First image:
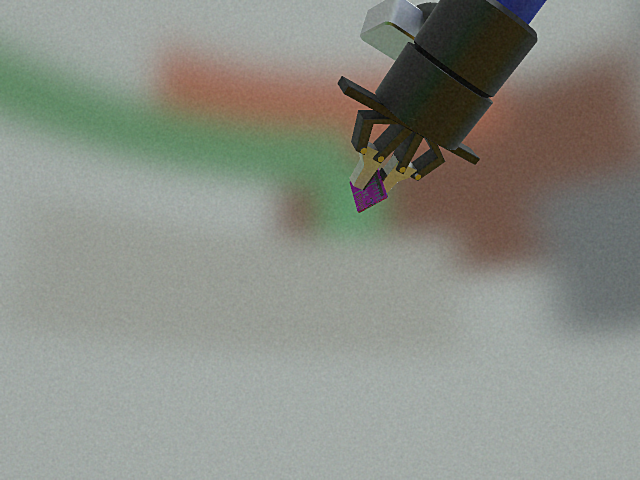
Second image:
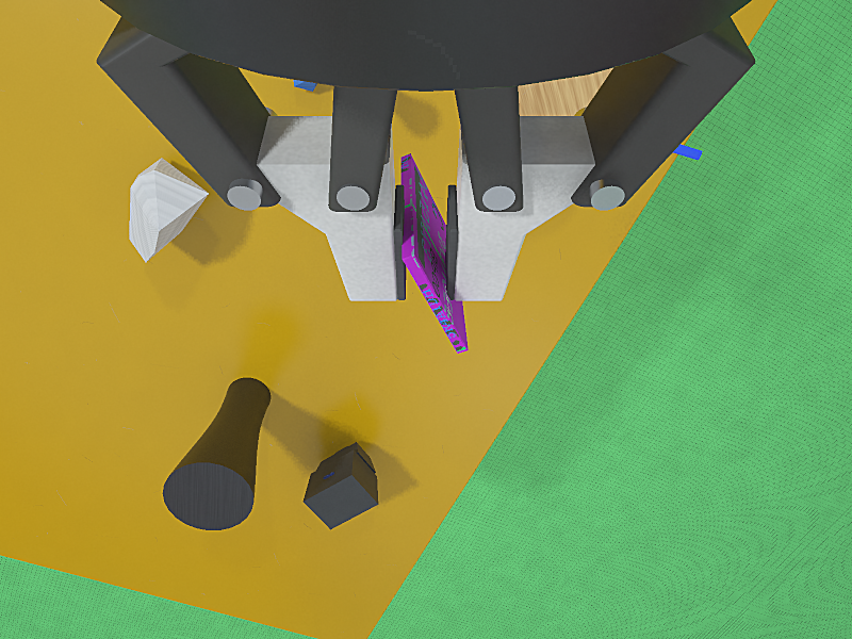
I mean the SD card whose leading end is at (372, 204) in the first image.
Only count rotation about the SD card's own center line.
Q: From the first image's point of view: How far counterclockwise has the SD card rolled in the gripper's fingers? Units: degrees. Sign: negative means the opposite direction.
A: -23
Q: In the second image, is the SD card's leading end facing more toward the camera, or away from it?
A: Away
